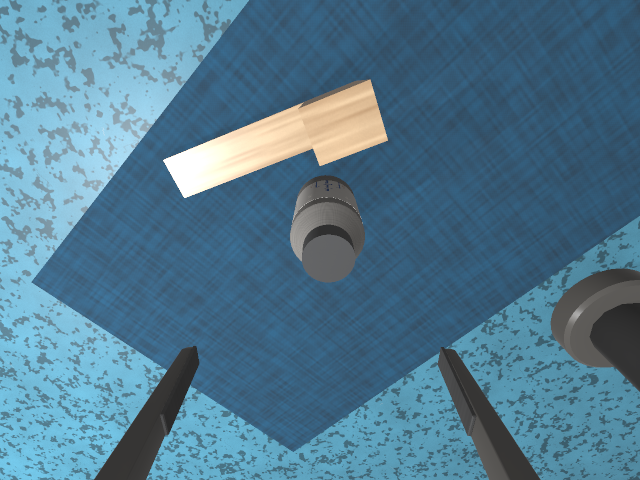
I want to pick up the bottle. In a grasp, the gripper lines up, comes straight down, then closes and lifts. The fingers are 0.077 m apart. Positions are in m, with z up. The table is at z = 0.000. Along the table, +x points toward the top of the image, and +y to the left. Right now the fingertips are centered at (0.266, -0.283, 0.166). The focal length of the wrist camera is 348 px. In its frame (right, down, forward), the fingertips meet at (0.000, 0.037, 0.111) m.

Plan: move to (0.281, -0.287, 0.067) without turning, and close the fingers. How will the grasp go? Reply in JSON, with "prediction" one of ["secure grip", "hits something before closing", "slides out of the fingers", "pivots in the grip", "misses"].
{"prediction": "slides out of the fingers"}

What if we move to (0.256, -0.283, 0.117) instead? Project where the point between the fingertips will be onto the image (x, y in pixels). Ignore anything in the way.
(319, 294)

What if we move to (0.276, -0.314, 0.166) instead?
(417, 329)

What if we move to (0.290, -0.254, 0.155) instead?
(227, 270)

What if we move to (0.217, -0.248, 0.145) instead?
(236, 408)

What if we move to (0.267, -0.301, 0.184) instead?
(382, 398)

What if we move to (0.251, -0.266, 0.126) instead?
(281, 314)

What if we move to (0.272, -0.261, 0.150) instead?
(255, 309)

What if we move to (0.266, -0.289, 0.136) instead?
(332, 301)
